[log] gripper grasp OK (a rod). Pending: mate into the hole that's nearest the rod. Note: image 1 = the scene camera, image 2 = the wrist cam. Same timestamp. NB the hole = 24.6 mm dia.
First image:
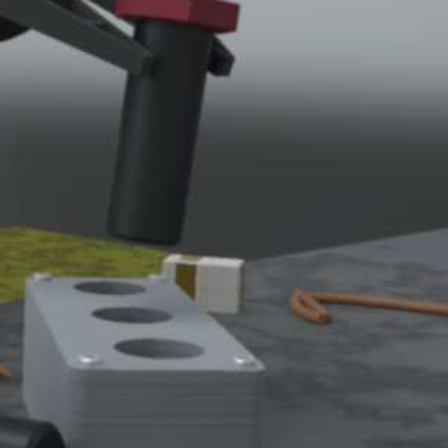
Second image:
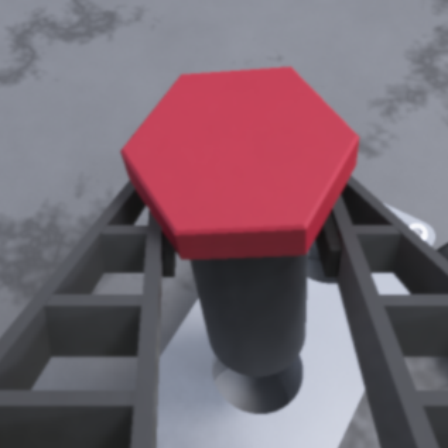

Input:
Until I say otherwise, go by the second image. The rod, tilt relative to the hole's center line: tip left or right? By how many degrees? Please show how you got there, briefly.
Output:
Tip at (256, 332)
50 mm back along its center line: (245, 220)
If it were straight, that would be at (280, 226)
The difference has a component of 35.6 px left
At about 5.45 px/mm, that's 35.6 / 5.45 = 6.5 mm
Its top leans asin(6.5 / 50) = 7° that way, so its tip points right
=> Right, 7°
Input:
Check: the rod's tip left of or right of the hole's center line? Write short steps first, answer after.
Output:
Tip at (256, 332), hole at (257, 367)
Gap along the axis ≈ 22.6 mm
Pushed straight in, it lands at (249, 364)
Its miss has a component of 8.7 px left
Scale that way ≈ 3.78 px/mm
Offset = 8.7 / 3.78 = 2.3 mm
=> Left
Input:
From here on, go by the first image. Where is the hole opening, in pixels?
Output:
(132, 315)
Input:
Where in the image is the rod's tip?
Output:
(141, 240)
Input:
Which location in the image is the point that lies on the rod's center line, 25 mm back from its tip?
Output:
(154, 157)
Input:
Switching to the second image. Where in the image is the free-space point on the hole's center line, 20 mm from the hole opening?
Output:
(264, 339)
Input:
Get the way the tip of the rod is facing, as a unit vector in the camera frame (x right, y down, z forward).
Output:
[0.13, 0.60, 0.79]
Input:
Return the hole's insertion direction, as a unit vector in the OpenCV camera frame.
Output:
[0.00, 0.58, 0.81]
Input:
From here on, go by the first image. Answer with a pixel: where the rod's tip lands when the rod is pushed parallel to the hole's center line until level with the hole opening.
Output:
(139, 314)
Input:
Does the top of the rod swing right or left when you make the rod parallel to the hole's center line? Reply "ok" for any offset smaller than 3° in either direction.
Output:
Left
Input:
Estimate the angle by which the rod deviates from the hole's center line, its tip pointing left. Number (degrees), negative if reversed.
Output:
7
